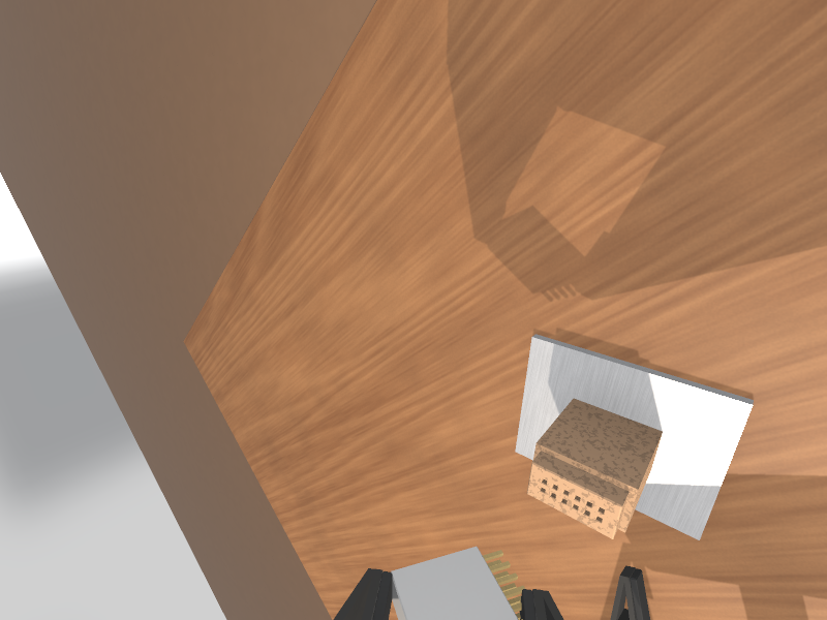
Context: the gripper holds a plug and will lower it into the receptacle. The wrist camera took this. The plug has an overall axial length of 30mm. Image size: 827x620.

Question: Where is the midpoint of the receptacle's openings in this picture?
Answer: [570, 500]
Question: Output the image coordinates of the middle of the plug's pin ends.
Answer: [519, 587]
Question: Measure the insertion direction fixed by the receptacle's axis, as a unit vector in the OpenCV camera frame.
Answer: [0.63, -0.29, 0.72]
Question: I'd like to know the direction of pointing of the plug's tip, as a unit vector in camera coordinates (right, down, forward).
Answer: [0.95, -0.10, 0.31]
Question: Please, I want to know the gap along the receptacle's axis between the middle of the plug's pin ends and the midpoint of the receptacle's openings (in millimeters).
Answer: 35 mm
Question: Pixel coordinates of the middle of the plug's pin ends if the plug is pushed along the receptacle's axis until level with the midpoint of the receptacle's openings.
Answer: [570, 502]
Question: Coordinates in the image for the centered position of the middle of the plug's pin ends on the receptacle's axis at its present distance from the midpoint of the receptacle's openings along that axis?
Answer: [519, 584]
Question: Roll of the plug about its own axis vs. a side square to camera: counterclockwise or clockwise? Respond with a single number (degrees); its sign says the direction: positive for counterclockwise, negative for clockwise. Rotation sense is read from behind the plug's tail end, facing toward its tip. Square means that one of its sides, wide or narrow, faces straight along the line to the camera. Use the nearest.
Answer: 31.7
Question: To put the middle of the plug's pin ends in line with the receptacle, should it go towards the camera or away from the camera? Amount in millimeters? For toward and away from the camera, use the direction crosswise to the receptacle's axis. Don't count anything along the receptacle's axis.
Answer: Towards, 1 mm
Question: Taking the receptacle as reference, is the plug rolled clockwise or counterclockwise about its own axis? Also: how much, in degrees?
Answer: Counterclockwise, 1.6°
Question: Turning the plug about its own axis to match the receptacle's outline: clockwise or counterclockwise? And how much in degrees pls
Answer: Clockwise, 1.6°
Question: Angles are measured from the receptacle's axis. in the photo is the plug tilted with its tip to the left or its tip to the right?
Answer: right
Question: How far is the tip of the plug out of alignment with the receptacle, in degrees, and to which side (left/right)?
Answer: 31.4 degrees, right
